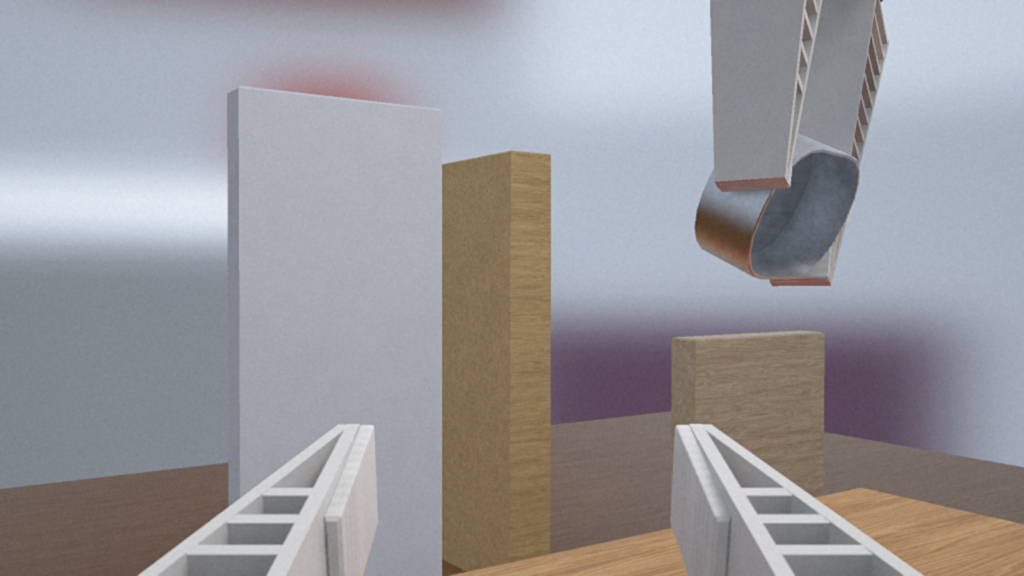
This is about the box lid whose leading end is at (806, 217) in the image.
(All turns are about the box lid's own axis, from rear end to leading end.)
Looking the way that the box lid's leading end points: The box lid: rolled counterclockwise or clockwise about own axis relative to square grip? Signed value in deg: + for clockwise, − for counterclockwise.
28
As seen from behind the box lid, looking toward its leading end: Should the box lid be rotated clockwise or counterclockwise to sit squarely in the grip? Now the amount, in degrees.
28° counterclockwise
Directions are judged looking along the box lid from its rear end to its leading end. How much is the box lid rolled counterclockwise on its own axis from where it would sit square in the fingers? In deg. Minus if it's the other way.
-28
